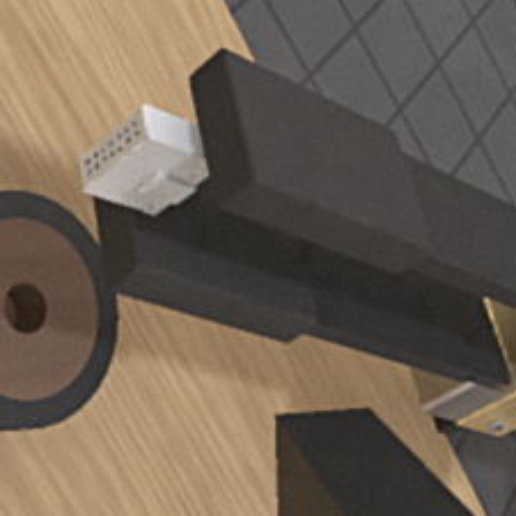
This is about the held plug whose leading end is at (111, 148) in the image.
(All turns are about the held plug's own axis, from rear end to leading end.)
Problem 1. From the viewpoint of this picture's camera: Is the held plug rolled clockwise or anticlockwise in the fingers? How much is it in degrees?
Clockwise, 3 degrees
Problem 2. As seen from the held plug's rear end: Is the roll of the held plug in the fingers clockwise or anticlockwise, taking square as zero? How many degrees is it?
Anticlockwise, 3 degrees
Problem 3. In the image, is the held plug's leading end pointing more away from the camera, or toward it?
Toward
